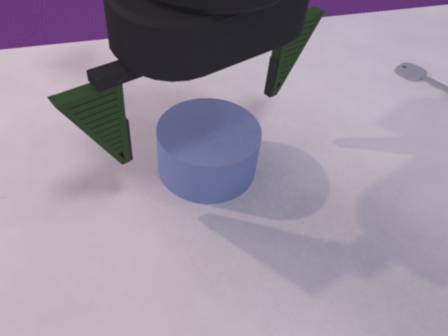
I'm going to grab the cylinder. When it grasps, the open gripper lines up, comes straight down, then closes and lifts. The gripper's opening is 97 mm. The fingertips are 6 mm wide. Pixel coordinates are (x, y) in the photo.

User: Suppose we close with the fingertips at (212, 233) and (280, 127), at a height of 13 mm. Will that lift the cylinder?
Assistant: No.
